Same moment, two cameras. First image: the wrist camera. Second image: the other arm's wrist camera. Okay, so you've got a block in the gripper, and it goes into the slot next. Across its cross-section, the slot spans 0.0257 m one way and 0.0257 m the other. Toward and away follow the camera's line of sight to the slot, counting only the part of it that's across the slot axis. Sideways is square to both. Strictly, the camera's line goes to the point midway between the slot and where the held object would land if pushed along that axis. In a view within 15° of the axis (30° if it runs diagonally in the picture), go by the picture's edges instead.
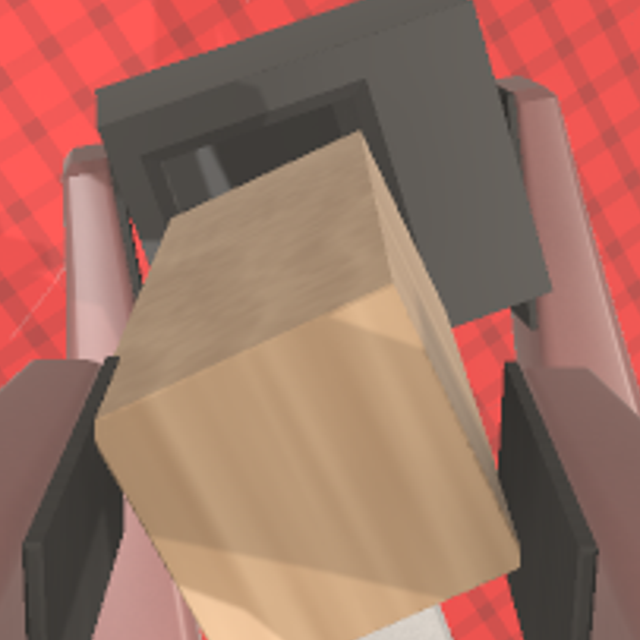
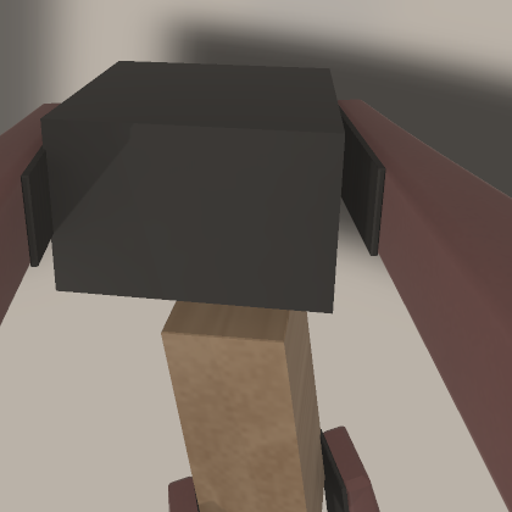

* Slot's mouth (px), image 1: (290, 226)
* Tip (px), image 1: (310, 265)
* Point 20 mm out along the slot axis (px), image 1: (315, 267)
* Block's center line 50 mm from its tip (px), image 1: (311, 415)
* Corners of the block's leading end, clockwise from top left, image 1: (171, 218), (359, 129), (445, 311), (263, 394)
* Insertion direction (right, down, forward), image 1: [-0.20, -0.29, 0.94]
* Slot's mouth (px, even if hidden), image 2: (237, 239)
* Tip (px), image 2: (235, 292)
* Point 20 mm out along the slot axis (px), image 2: (236, 319)
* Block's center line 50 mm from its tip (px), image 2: (263, 464)
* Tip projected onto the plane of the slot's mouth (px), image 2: (236, 245)
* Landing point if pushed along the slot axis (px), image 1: (297, 242)
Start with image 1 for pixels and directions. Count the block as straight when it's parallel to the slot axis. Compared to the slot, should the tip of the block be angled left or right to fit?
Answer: Left.
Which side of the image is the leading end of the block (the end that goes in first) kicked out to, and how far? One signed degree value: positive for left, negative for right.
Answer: -7°
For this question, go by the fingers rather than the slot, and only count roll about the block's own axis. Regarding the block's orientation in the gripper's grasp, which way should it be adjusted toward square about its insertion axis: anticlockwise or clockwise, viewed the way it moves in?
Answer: Clockwise
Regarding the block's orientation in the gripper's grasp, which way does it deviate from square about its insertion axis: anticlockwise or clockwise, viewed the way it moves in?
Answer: Anticlockwise
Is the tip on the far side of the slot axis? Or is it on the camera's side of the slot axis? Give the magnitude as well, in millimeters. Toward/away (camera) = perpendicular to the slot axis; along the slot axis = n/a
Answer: Far side, 2.3 mm
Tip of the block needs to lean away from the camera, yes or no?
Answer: No
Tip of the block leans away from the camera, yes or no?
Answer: Yes
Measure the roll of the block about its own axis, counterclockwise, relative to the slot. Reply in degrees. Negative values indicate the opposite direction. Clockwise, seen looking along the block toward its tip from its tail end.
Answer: +8
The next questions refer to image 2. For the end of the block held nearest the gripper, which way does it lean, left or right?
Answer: right
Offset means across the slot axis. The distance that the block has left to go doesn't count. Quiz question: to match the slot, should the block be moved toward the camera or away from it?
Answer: Away from it
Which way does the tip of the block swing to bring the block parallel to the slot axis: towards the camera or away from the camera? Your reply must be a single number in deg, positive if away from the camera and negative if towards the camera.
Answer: +2
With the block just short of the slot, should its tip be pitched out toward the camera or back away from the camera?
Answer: Back away from the camera
